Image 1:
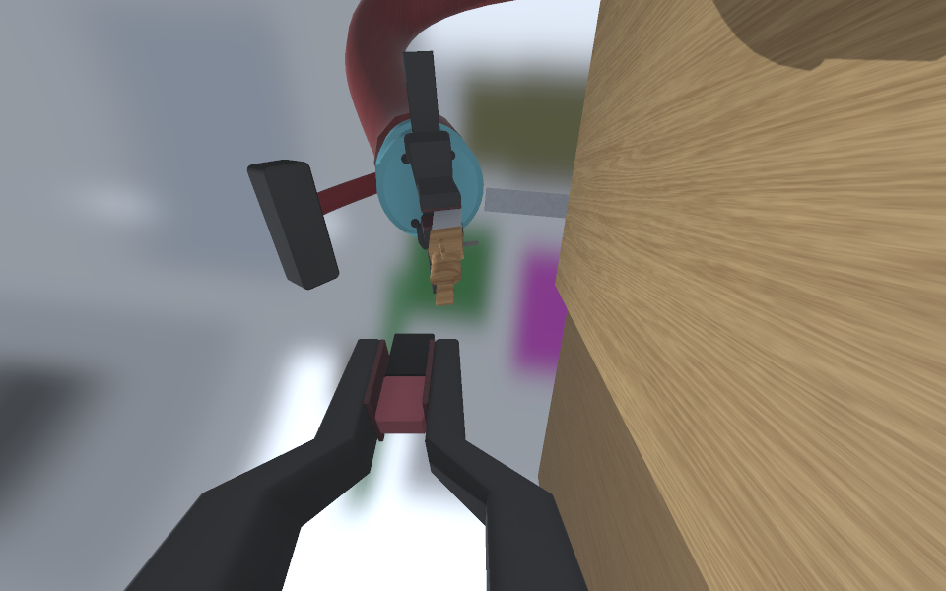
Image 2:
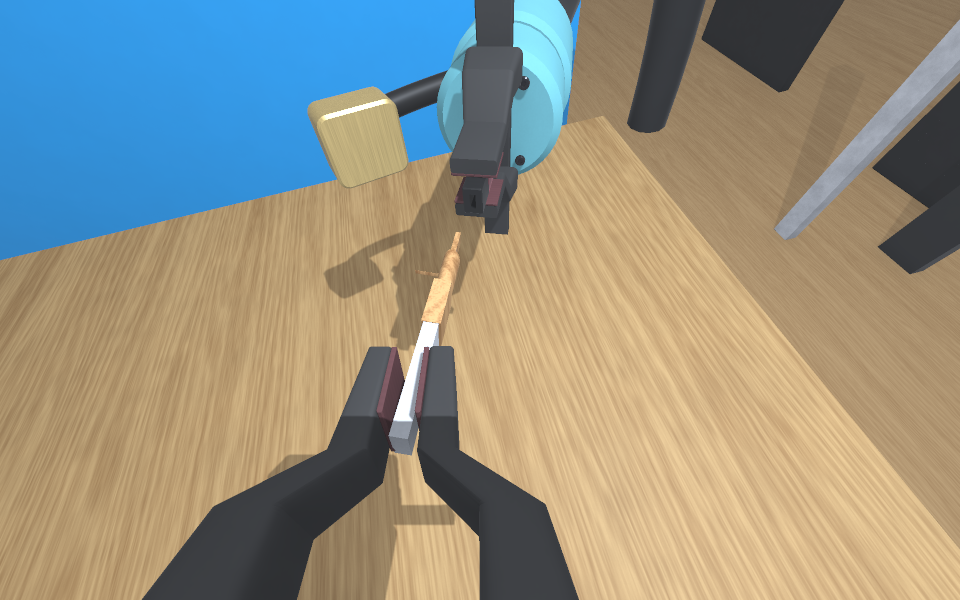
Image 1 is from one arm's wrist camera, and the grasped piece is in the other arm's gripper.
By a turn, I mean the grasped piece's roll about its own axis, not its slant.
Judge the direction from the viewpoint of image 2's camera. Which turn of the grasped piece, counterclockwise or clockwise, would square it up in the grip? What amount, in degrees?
counterclockwise, 5°
